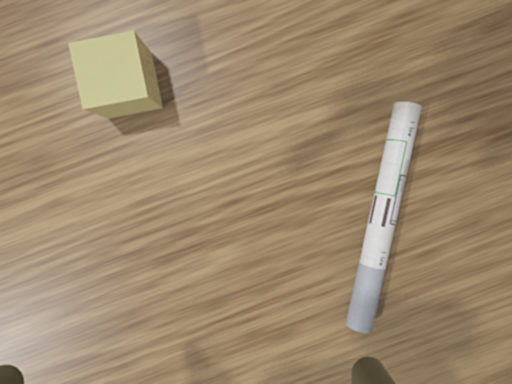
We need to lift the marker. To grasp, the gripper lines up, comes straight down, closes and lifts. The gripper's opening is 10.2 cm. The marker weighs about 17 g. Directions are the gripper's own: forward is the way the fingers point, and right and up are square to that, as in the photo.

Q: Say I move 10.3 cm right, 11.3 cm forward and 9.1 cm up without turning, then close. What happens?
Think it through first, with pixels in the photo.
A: Open fingertips: (300, 128) and (465, 127)
Their height above the table: 0.6 cm
Way in: clear.
The fingers overlap it by 1.0 cm from their tips.
Width at the pads: 1.5 cm
Once gripped, the pads press on it about 5° from head-on.
Weight: about 17 g
Center of mass: (382, 218), 5.7 cm horizontally from the middle of where it's gripped
The pads can hold that.
Answer: It's held firmly, and lifts cleanly.

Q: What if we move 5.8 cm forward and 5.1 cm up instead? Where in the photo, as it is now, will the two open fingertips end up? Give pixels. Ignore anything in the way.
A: (96, 204) and (316, 201)
